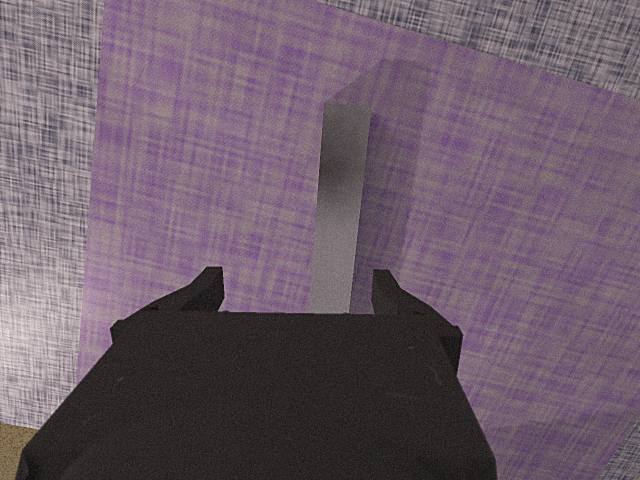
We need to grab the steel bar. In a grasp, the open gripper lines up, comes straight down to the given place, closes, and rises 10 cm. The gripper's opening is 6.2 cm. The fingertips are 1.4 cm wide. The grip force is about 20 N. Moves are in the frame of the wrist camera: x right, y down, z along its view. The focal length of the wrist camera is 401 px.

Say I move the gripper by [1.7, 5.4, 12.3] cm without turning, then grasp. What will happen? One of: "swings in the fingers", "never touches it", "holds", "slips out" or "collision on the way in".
swings in the fingers

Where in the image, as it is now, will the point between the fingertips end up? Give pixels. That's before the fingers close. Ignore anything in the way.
[331, 339]

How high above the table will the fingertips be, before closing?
1.0 cm

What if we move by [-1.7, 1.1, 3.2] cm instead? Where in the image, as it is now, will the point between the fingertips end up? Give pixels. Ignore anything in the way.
[267, 299]

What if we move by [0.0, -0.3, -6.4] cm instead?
[284, 300]

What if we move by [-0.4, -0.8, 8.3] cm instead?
[298, 256]

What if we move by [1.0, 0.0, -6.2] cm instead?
[323, 309]

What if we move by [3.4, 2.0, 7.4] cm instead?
[360, 303]

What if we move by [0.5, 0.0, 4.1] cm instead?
[312, 275]

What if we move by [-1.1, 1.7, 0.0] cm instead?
[272, 324]

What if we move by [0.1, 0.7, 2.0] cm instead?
[302, 293]
